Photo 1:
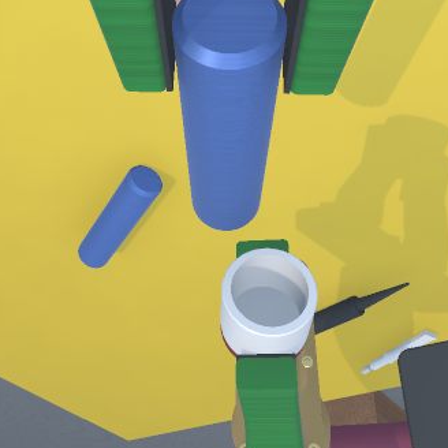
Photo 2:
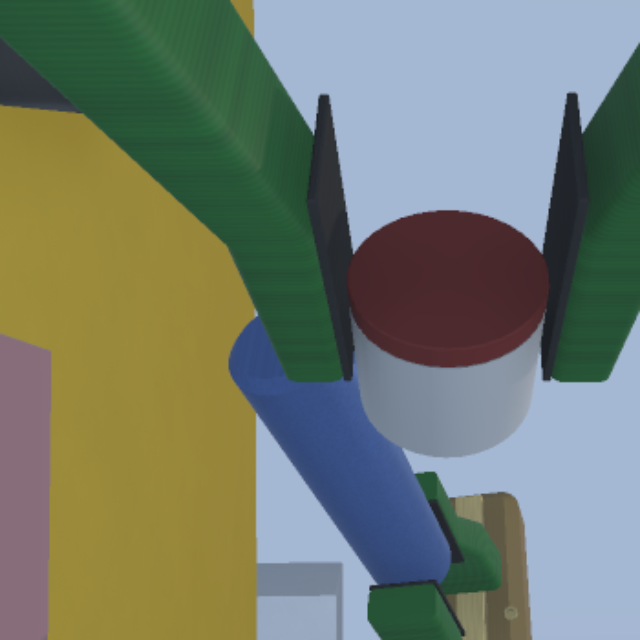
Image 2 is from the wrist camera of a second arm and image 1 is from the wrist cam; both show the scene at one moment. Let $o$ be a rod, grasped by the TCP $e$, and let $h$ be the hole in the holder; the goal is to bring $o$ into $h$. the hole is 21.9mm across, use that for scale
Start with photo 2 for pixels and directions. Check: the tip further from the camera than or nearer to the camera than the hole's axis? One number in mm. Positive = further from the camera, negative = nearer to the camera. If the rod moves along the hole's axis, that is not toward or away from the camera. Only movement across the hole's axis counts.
+17
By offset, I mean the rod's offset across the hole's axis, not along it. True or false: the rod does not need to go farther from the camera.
True
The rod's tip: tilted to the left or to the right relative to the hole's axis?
Left
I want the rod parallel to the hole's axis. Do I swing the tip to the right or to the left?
Right
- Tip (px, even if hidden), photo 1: (226, 200)
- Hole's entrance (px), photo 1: (269, 289)
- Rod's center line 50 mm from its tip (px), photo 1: (227, 120)
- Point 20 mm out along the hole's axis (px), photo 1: (275, 252)
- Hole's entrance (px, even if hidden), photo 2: (446, 388)
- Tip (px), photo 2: (280, 339)
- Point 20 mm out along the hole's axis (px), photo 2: (445, 459)
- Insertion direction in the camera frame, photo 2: [0.00, -0.58, -0.81]
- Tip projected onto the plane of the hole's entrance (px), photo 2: (278, 328)
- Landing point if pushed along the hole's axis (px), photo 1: (225, 205)
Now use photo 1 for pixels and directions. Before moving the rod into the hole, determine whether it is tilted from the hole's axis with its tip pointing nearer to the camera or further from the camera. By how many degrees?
Further, 13.4°
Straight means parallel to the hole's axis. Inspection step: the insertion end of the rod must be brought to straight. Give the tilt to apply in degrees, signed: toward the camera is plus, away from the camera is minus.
13.4°
